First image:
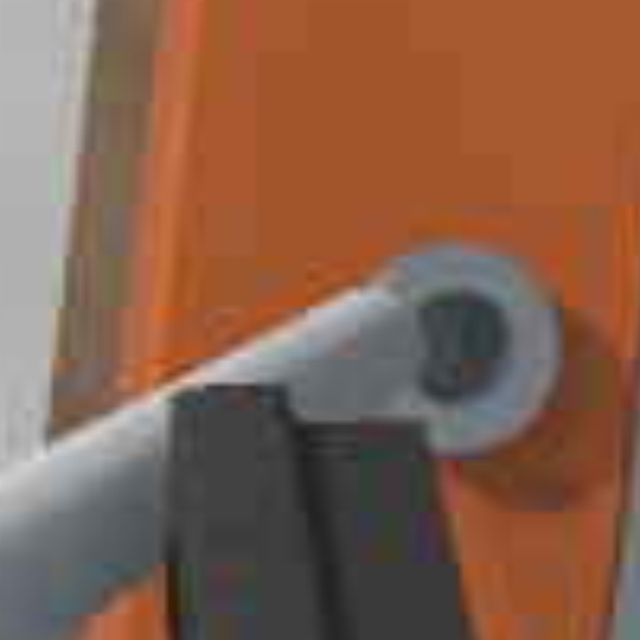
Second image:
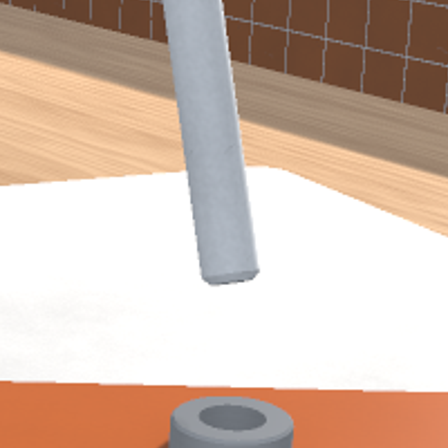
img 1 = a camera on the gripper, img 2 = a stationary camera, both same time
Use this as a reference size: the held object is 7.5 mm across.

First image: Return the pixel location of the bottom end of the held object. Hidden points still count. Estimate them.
x=373, y=344

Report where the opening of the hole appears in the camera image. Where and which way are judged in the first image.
x=459, y=349

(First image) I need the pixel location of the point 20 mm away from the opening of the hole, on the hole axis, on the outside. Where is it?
x=516, y=358

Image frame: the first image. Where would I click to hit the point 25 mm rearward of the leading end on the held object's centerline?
x=266, y=410

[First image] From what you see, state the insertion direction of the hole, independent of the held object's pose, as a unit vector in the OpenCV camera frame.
[0.03, -0.01, 1.00]

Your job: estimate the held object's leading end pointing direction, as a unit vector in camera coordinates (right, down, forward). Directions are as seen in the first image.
[0.41, -0.13, 0.90]

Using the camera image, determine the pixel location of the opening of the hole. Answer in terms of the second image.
x=232, y=417

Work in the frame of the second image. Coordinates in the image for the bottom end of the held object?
x=231, y=282

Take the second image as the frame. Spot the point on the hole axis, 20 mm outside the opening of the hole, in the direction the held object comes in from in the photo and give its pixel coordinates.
x=243, y=264

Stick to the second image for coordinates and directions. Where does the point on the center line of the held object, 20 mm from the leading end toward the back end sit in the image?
x=210, y=127

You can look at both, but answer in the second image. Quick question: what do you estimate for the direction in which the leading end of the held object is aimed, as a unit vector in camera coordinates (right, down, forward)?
[0.14, 0.99, -0.04]

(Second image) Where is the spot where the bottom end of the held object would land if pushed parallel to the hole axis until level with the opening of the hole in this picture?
x=224, y=392

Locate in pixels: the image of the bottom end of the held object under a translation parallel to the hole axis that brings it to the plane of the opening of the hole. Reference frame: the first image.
x=342, y=338

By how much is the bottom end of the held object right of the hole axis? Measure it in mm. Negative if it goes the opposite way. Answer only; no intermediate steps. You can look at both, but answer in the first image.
-8.6

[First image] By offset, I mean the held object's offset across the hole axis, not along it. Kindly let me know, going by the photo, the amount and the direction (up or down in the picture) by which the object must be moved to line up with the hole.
Down, 0.8 mm

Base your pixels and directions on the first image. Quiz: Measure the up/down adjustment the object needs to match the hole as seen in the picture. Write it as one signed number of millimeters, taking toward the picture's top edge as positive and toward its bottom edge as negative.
-0.8 mm

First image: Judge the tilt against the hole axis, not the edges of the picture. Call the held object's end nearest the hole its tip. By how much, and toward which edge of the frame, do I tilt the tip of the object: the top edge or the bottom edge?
7° toward the bottom edge

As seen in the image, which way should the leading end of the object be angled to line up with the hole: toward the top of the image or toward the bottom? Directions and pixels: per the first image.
bottom

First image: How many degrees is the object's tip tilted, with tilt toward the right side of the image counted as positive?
22°
